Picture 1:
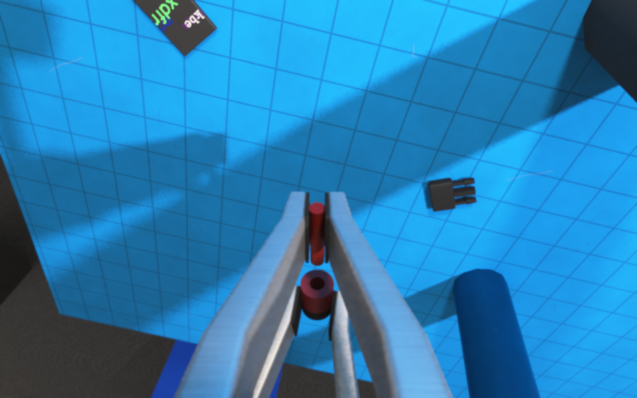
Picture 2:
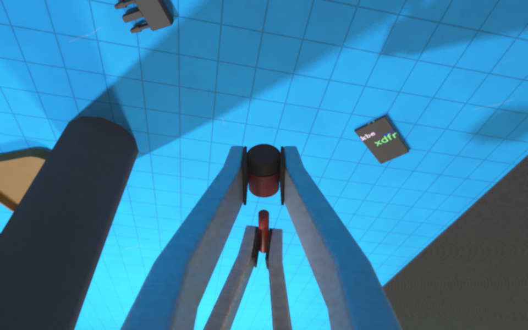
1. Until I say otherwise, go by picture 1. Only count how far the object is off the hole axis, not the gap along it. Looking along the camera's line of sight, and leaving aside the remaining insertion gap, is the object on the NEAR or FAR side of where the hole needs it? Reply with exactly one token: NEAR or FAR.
NEAR
